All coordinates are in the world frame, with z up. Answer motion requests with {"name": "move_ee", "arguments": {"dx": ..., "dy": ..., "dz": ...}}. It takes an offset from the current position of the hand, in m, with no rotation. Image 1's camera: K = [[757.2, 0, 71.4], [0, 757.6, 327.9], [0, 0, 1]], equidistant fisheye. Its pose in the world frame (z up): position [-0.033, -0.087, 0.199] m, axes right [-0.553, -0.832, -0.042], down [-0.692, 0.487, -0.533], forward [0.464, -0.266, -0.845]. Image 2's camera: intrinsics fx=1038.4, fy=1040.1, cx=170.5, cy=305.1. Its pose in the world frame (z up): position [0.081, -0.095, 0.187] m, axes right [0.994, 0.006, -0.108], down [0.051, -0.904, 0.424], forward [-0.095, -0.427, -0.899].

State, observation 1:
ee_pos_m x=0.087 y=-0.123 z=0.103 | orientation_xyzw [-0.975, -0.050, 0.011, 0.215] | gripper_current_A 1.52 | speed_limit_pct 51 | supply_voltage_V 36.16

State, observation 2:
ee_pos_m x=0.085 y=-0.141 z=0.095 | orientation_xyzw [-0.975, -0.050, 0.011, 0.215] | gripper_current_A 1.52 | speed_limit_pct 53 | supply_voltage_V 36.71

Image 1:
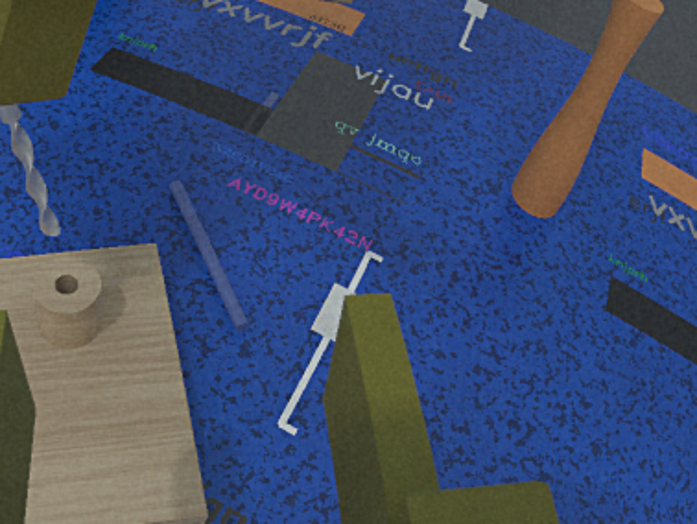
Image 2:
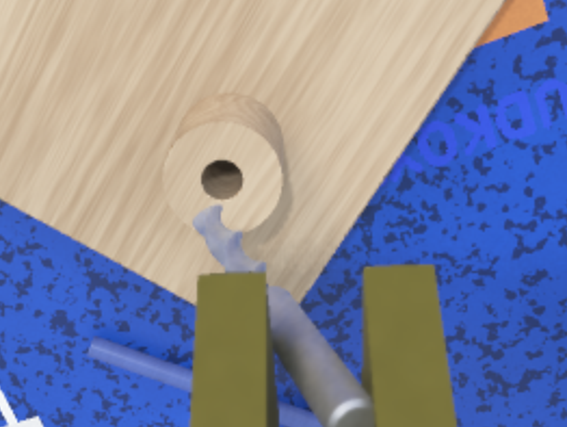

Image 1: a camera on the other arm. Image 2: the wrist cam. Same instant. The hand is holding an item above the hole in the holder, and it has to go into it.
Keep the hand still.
{"name": "move_ee", "arguments": {"dx": 0.000, "dy": 0.000, "dz": 0.000}}
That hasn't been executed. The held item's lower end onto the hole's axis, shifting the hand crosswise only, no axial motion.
{"name": "move_ee", "arguments": {"dx": 0.000, "dy": -0.003, "dz": 0.000}}
